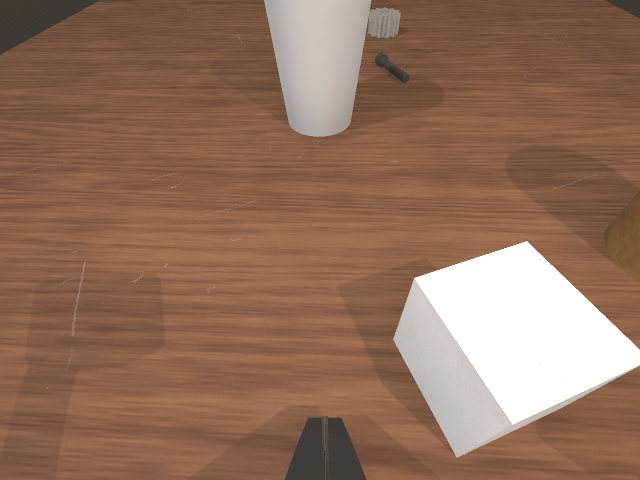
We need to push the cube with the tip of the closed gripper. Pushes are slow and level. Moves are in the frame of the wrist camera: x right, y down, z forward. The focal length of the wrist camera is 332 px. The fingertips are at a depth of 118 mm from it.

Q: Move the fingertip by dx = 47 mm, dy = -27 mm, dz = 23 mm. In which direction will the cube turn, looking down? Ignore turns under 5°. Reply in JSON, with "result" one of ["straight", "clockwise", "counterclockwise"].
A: {"result": "clockwise"}
